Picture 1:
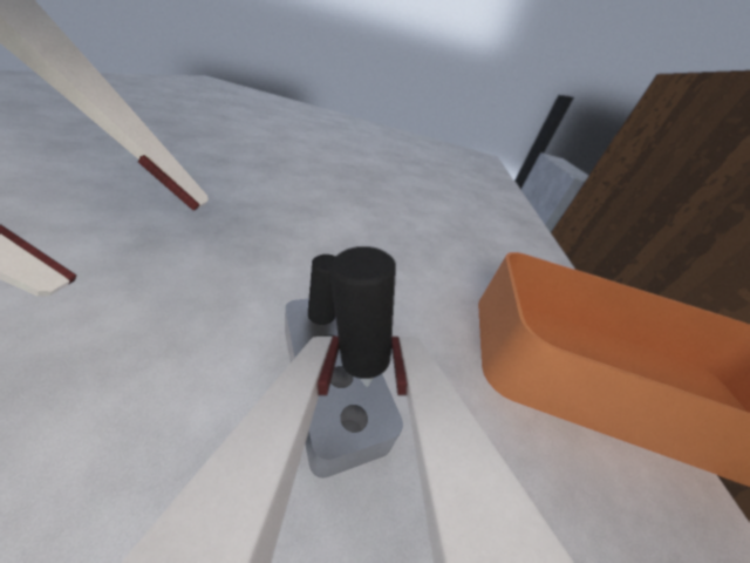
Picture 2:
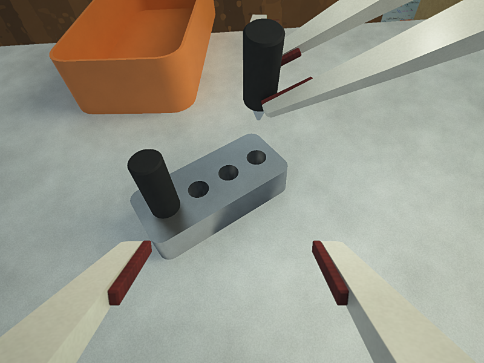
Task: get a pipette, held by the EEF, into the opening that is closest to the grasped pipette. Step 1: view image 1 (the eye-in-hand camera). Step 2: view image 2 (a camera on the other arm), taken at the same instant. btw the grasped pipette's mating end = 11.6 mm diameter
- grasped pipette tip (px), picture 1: (366, 383)
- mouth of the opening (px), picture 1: (354, 418)
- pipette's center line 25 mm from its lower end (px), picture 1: (365, 340)
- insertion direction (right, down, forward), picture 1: [-0.20, 0.77, 0.60]
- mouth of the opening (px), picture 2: (256, 157)
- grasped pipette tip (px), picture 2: (258, 118)
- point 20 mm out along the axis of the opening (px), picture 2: (255, 134)
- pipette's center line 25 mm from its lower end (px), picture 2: (260, 87)
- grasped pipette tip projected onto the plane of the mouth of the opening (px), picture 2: (259, 156)
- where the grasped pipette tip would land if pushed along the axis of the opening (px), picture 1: (353, 422)
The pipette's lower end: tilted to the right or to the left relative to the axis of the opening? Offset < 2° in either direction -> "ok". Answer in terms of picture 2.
left
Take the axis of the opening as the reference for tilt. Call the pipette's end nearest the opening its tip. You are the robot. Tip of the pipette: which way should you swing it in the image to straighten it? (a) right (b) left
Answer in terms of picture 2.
a
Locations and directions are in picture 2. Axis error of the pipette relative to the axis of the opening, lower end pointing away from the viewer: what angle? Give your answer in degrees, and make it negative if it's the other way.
+11
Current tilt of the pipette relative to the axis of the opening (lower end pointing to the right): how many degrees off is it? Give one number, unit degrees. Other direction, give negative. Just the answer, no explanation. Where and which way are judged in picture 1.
+11
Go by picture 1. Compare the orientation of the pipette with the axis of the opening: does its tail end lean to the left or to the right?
left
